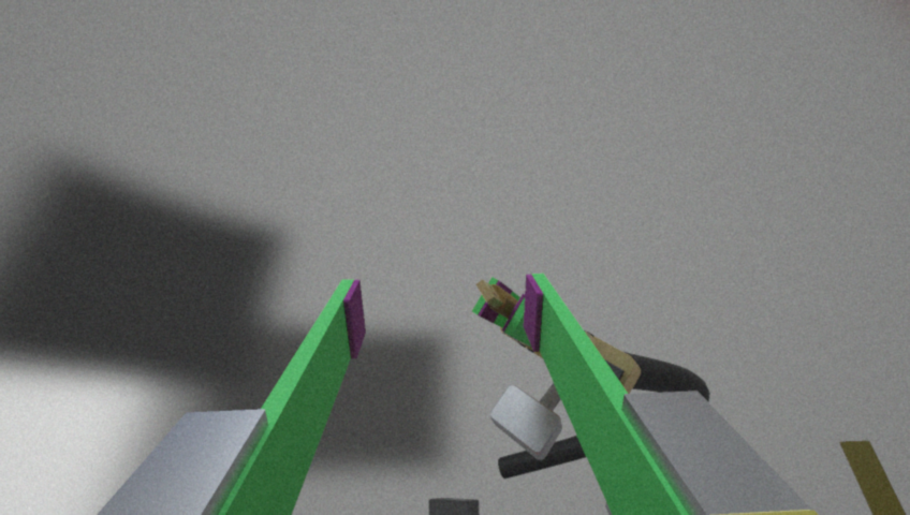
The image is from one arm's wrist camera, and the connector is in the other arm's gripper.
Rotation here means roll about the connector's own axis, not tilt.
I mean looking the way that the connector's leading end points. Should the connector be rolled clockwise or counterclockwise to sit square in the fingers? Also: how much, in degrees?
25° clockwise

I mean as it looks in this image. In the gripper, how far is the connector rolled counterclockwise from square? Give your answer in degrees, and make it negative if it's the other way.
-25
